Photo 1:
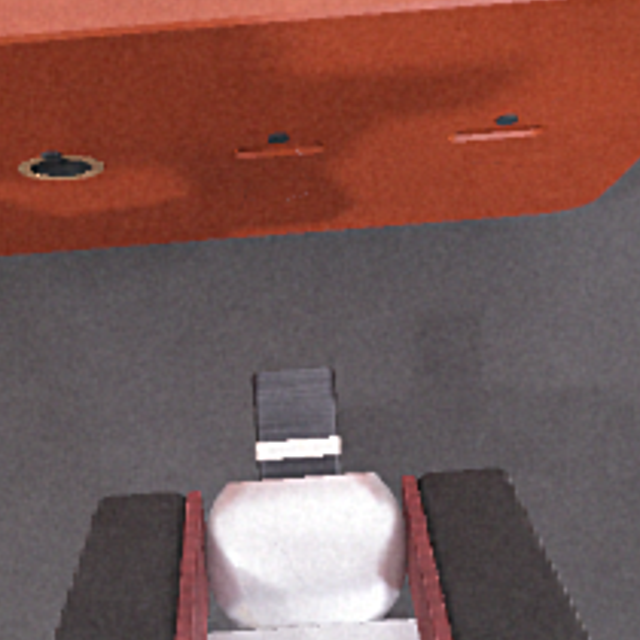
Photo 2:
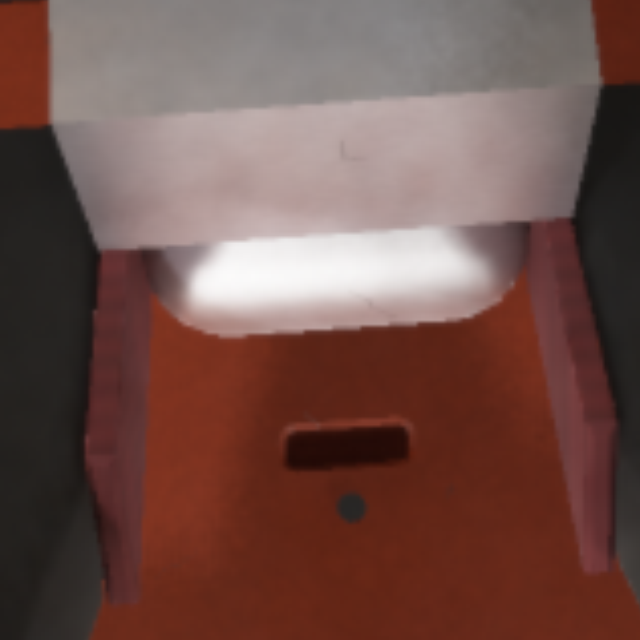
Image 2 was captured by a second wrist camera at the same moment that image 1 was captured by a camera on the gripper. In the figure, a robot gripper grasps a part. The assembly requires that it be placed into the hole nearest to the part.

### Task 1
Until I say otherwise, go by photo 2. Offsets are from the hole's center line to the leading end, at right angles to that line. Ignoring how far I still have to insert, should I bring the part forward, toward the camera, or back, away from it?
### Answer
I should bring it forward.
